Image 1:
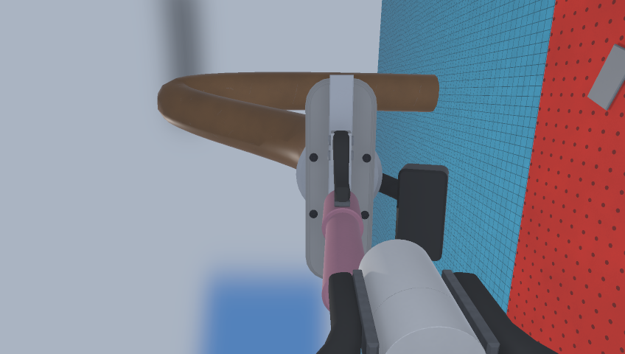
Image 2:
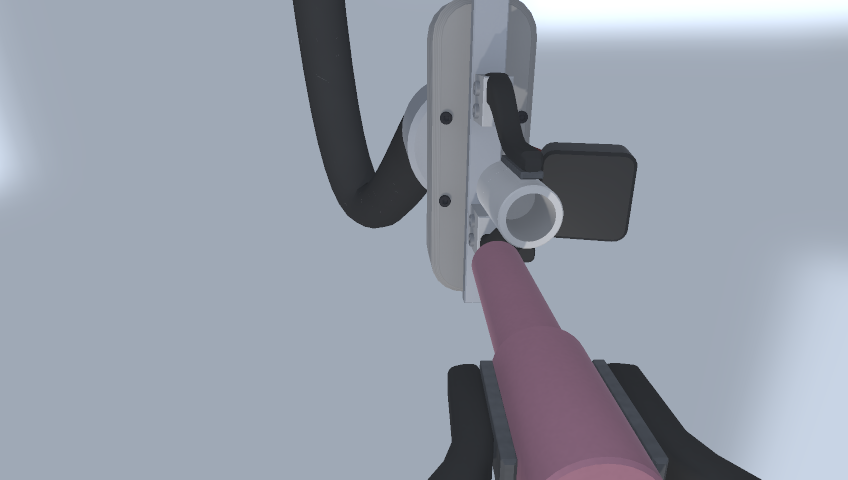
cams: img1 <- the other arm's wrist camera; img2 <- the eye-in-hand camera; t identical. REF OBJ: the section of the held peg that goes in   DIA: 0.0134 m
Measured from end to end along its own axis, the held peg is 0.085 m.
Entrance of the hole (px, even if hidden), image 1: x=394, y=272
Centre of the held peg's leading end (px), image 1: x=346, y=297
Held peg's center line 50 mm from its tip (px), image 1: x=342, y=230
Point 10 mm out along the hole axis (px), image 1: x=387, y=252
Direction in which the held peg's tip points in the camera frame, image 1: [-0.06, 0.22, -0.97]
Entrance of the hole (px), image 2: x=531, y=218
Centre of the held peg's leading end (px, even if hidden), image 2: x=495, y=263
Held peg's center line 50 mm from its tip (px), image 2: x=535, y=360
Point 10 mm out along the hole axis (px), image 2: x=542, y=230
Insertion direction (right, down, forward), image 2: [-0.09, -0.36, 0.93]
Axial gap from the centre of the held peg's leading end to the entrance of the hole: 4.0 mm
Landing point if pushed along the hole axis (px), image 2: x=492, y=257
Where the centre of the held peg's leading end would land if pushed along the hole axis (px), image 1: x=348, y=306
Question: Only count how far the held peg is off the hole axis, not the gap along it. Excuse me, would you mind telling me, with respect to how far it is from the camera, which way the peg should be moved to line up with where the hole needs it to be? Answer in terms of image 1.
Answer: Nearer the camera
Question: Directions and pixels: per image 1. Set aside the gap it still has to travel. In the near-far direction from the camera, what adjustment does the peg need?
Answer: Move it nearer the camera.
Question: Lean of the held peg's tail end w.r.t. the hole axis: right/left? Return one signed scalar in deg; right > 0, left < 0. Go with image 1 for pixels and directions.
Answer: 2
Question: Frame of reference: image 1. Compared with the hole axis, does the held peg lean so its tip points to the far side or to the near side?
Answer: Near side
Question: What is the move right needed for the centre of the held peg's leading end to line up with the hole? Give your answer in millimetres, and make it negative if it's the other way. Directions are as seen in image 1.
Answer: 13.5
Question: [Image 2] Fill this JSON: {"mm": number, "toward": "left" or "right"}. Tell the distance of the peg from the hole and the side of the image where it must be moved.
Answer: {"mm": 10.1, "toward": "right"}
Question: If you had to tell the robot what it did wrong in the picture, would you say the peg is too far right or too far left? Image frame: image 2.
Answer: I'd say it's too far left.
